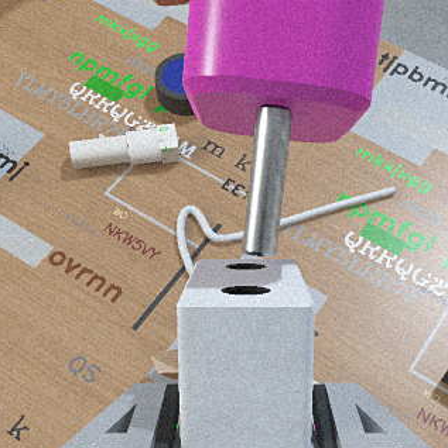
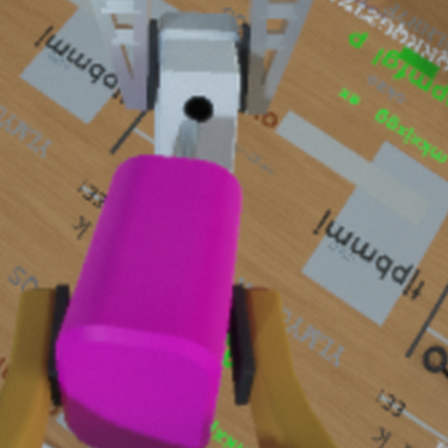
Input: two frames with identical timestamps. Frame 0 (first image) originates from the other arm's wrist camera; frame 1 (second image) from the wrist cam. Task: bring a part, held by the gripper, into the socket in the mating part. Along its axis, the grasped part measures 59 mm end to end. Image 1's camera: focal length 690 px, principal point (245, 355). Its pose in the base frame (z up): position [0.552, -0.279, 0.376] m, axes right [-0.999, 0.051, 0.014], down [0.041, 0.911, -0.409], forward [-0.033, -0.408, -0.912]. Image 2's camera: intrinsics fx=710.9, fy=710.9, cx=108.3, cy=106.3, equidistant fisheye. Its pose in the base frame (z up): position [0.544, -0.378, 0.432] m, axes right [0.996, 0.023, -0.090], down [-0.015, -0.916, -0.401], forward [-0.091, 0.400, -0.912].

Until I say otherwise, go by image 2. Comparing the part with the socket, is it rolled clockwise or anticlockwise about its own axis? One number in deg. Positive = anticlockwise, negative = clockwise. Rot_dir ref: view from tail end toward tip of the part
-1
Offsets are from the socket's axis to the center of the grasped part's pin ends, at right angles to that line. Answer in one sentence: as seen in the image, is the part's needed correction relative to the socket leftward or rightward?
Its needed correction is rightward.
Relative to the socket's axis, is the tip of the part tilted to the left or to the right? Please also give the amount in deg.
right, 7°
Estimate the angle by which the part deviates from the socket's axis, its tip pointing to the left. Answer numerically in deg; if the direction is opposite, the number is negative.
-7
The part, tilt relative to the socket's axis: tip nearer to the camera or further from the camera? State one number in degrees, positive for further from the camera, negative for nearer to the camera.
-7
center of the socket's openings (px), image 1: (245, 277)
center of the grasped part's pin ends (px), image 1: (257, 255)
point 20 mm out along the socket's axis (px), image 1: (245, 124)
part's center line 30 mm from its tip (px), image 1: (283, 27)
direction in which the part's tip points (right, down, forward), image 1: [-0.11, 0.98, 0.16]
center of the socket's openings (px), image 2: (196, 150)
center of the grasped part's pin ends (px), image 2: (187, 165)
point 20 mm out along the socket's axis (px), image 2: (196, 204)
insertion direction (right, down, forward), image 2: [0.11, -0.44, 0.89]
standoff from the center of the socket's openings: 2.8 mm
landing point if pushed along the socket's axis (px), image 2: (187, 158)
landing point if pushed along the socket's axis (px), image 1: (257, 275)
